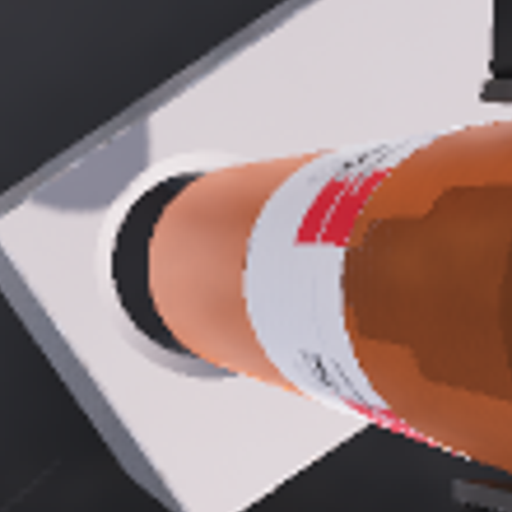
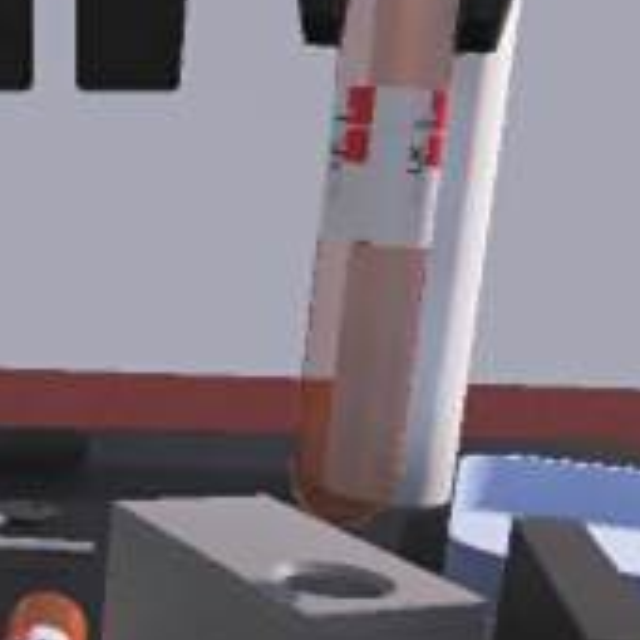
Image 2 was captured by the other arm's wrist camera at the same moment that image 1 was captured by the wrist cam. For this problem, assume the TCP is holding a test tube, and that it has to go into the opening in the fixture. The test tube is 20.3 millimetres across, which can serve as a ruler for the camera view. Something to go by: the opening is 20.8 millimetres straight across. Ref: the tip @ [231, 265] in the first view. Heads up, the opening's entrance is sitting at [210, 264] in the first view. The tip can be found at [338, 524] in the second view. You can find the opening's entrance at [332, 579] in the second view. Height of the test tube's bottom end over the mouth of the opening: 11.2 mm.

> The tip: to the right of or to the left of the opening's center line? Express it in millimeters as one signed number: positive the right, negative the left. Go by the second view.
-0.1
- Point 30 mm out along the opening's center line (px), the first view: [273, 269]
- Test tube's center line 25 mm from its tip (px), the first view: [289, 271]
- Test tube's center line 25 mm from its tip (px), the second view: [354, 396]
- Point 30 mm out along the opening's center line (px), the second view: [350, 428]
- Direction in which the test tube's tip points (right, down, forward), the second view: [-0.07, 0.97, 0.25]
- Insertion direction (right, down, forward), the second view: [-0.06, 0.97, 0.25]
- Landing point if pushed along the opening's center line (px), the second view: [332, 579]
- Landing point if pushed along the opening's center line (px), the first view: [210, 264]
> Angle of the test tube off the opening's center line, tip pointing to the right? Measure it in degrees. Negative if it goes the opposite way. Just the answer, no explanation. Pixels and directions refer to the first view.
0
